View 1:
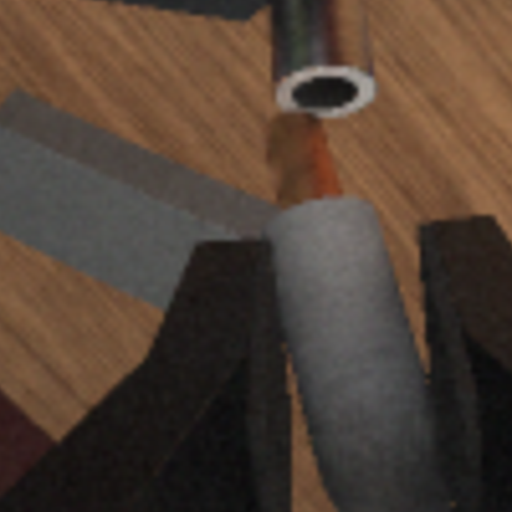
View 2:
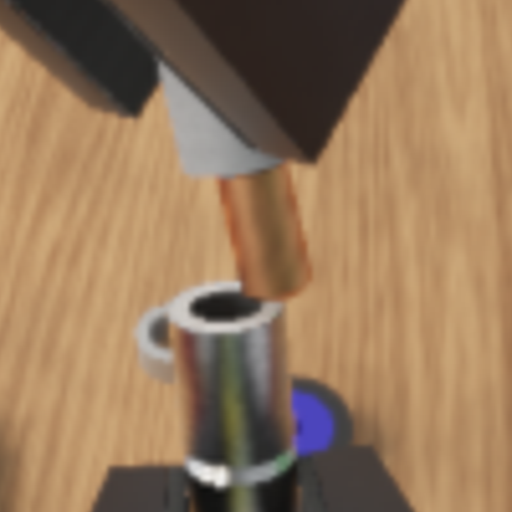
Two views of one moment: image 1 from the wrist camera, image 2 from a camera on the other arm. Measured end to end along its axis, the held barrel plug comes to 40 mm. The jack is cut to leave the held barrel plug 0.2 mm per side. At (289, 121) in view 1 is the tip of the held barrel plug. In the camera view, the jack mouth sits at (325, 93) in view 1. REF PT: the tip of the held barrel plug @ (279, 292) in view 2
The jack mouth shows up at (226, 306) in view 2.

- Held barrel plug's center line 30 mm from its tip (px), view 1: (375, 434)
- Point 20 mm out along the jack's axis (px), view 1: (345, 304)
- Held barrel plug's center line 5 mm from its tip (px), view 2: (265, 231)
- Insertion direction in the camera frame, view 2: [0.07, 0.98, 0.17]
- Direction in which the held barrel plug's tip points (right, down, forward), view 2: [0.21, 0.97, 0.09]
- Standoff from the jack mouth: 1.1 mm
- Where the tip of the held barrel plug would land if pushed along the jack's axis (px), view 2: (280, 306)
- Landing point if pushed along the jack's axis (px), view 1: (289, 110)
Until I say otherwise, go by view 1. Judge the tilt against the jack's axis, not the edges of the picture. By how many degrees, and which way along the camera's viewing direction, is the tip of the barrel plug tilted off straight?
3° away from the camera
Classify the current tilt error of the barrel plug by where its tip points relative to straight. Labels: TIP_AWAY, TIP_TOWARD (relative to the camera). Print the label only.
TIP_AWAY
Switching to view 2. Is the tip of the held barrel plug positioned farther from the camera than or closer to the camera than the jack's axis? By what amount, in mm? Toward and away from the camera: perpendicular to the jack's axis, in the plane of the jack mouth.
Closer, 0.7 mm
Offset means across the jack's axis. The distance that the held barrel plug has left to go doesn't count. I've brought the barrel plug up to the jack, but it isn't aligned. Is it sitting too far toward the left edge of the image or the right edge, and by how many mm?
The right edge, 4.1 mm
